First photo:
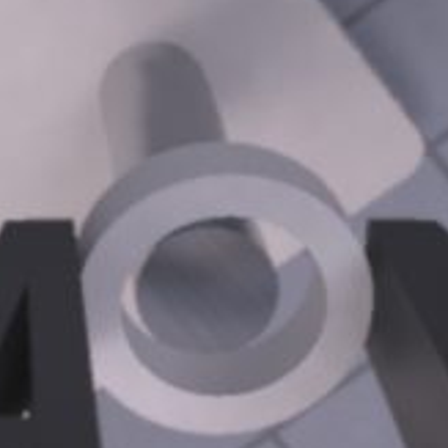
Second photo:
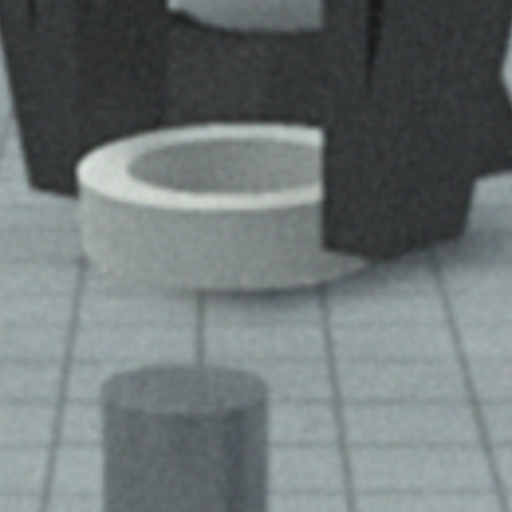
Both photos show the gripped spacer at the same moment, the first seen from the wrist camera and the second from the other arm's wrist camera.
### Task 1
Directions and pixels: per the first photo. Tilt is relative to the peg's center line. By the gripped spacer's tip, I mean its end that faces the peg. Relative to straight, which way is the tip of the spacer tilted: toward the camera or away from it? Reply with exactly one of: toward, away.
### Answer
toward
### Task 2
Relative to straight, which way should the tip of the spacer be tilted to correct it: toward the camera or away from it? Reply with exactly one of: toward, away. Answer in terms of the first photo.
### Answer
away
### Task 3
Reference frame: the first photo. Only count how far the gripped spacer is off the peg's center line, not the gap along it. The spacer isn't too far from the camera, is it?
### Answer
No, it isn't.
